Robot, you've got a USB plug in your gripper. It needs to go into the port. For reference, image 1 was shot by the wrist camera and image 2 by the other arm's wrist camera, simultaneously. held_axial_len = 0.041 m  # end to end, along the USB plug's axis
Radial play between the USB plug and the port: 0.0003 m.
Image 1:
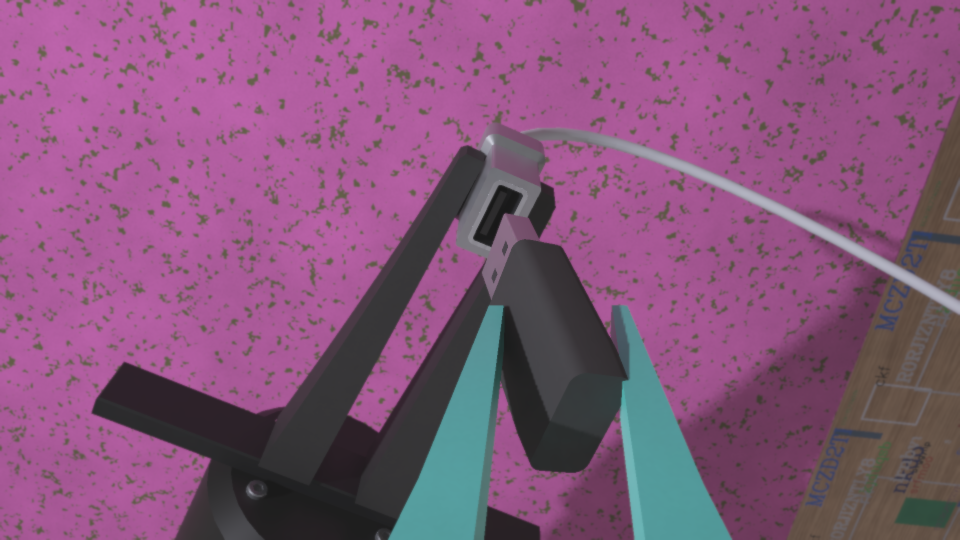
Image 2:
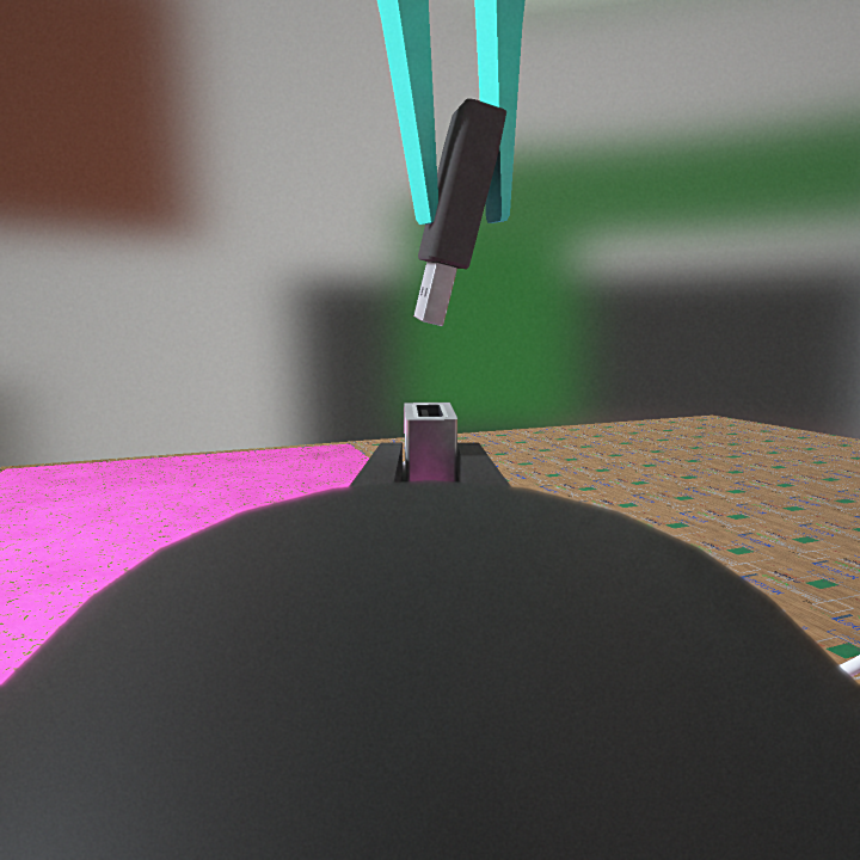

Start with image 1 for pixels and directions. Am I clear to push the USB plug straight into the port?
Not yet. Swing the USB plug's tail end 13° left and 6° towards the camera, pivoting on its leading end. Roll it 6° clockwise, as seen from its tail end. Shift the USB plug 1.4 mm left and 3.3 mm away from the camera. Then guide it straight in.
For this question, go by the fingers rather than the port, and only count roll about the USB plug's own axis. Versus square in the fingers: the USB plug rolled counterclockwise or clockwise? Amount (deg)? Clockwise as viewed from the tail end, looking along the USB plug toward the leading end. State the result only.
Clockwise, 22°
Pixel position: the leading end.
[504, 245]
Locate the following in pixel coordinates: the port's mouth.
[497, 217]
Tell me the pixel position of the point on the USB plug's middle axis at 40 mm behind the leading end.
[576, 418]
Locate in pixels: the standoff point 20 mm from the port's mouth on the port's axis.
[496, 267]
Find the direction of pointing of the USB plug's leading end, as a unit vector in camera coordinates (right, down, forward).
[-0.19, -0.56, 0.81]
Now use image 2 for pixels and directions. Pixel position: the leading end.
[427, 321]
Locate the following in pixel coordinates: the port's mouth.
[429, 410]
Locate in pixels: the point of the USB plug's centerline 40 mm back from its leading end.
[476, 120]
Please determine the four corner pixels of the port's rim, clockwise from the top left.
[416, 404], [439, 404], [444, 416], [418, 417]
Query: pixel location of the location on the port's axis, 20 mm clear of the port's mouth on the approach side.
[429, 314]
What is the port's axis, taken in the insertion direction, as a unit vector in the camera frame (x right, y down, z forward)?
[0.00, 0.97, 0.24]
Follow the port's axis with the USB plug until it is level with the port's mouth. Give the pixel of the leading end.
[428, 407]
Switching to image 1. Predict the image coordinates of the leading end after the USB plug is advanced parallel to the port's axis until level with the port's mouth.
[504, 201]
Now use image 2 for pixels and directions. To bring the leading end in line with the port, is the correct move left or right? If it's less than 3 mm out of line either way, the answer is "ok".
ok
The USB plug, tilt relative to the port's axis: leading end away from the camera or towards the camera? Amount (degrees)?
Towards, 1°
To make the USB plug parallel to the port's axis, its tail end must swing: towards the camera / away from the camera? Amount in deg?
Towards, 1°
